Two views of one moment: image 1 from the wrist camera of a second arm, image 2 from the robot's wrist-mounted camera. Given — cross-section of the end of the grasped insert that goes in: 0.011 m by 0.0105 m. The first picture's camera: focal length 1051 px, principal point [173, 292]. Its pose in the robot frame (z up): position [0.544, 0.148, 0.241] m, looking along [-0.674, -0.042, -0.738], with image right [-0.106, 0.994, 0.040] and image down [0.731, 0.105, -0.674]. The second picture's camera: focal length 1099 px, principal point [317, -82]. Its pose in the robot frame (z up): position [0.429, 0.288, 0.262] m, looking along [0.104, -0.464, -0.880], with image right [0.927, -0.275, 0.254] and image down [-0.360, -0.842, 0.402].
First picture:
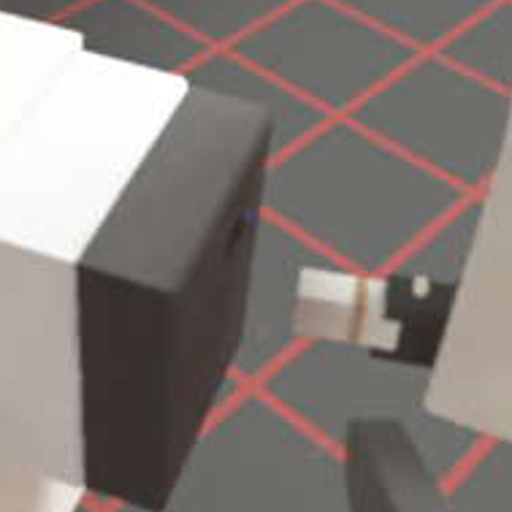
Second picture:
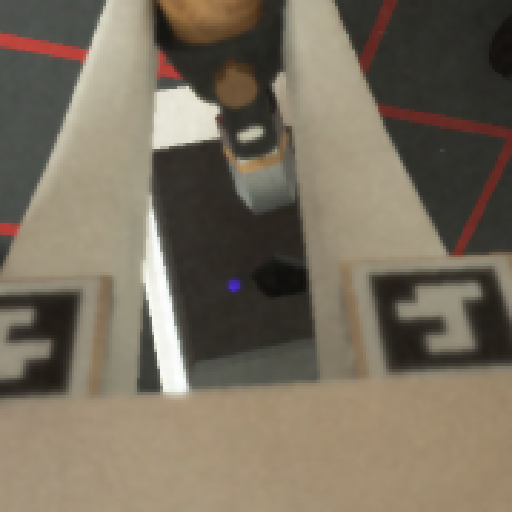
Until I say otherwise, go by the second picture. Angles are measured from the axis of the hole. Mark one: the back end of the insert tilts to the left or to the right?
left

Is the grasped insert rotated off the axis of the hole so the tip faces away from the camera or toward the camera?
away

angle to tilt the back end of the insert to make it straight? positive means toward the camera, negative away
-2°

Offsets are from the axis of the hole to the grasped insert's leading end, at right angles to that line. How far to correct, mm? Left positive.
-1 mm

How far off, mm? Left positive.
1 mm

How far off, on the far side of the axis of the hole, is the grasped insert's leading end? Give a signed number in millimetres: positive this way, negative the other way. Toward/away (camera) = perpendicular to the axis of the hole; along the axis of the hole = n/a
7
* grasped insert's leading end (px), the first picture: [294, 301]
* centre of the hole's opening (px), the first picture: [231, 249]
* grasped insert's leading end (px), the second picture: [270, 192]
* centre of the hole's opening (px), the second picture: [282, 275]
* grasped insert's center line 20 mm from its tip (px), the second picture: [243, 101]
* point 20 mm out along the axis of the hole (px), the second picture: [278, 182]
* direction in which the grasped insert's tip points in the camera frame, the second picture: [0.20, 0.87, 0.45]
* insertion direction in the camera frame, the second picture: [0.02, 0.91, 0.42]
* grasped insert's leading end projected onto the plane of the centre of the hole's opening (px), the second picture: [272, 246]
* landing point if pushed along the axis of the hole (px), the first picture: [227, 280]
